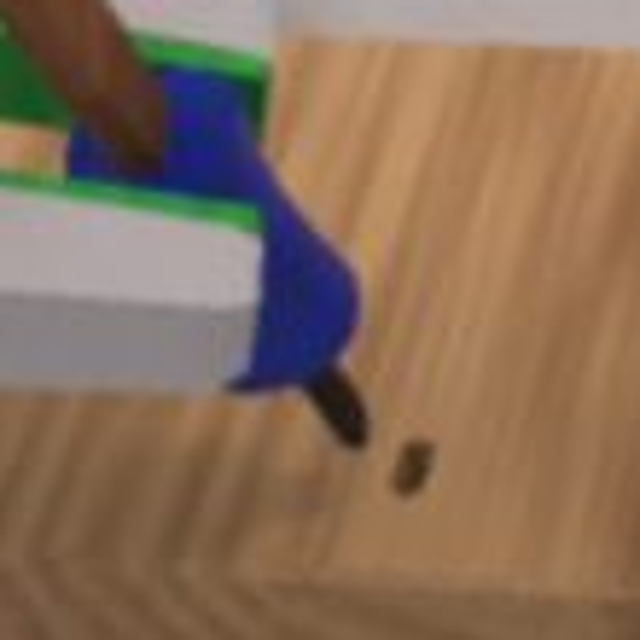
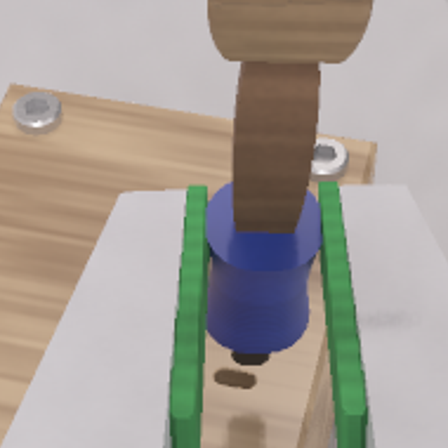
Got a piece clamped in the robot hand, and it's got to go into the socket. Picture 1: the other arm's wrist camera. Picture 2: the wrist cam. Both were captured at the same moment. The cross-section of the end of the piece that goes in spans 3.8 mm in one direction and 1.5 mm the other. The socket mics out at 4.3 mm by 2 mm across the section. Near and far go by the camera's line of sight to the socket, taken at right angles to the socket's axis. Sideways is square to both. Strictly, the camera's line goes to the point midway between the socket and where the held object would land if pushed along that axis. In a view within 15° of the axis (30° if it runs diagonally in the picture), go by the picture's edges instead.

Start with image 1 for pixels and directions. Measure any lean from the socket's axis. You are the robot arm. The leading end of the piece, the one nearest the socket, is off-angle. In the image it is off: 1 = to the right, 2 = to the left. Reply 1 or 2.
1
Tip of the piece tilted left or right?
Right
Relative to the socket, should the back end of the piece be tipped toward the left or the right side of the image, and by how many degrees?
Toward the right side, 9 degrees
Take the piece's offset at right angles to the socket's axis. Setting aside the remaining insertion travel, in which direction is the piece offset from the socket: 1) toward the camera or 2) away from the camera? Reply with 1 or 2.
1
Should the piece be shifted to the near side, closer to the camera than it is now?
No
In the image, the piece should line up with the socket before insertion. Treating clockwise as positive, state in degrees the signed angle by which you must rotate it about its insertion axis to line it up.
+13°
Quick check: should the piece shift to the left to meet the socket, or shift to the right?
It should shift to the right.
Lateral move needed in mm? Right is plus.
2.0 mm
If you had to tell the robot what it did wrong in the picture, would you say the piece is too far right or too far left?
I'd say it's too far left.
